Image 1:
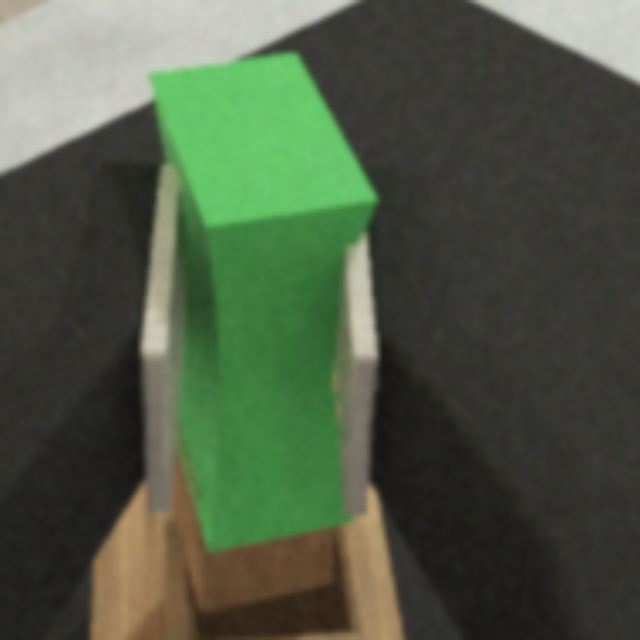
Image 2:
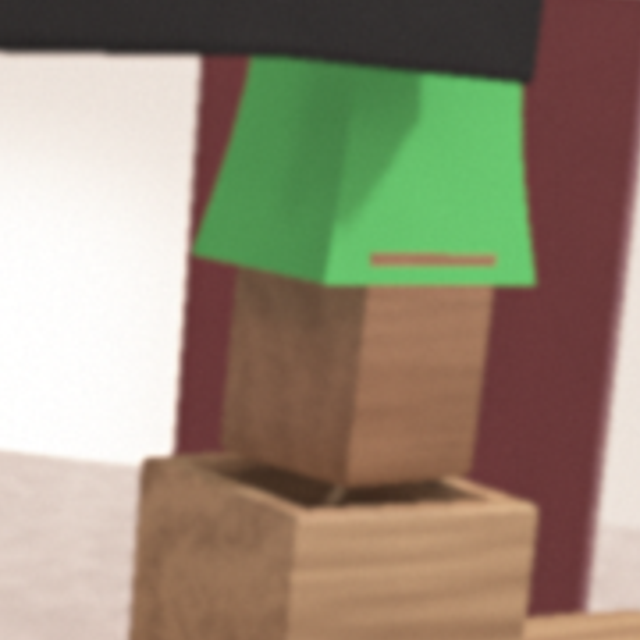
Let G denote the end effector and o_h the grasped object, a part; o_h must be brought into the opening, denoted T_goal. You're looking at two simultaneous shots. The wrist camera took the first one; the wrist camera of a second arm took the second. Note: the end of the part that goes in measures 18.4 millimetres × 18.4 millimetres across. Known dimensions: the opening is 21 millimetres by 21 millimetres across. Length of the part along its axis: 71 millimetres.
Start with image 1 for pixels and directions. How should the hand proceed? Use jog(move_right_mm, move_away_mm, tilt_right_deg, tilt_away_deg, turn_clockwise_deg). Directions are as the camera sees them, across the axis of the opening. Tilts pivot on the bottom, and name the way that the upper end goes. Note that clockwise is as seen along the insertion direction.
jog(2.8, -2.3, 0, -1, 11)
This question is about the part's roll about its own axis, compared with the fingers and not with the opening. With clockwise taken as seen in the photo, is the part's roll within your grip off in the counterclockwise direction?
Yes
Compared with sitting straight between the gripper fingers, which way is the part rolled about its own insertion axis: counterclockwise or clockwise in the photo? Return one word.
counterclockwise
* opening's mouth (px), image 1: x=268, y=566
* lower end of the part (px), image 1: x=249, y=547
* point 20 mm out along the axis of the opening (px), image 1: x=270, y=468
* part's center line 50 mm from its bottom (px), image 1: x=253, y=273
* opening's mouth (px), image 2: x=337, y=480
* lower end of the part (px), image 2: x=345, y=464
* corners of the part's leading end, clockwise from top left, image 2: x=226, y=451, x=344, y=443, x=463, y=477, x=345, y=487
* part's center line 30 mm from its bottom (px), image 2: x=377, y=172
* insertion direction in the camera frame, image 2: [-0.10, 0.96, 0.26]
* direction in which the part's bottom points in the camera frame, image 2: [-0.12, 0.96, 0.26]
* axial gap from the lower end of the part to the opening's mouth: 1 mm
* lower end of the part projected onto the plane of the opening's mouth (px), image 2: x=344, y=474
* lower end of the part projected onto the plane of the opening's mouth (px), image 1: x=249, y=551
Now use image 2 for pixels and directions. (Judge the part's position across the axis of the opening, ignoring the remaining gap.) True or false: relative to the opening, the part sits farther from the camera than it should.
True
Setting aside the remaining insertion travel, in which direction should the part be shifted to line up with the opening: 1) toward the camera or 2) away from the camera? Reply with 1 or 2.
1
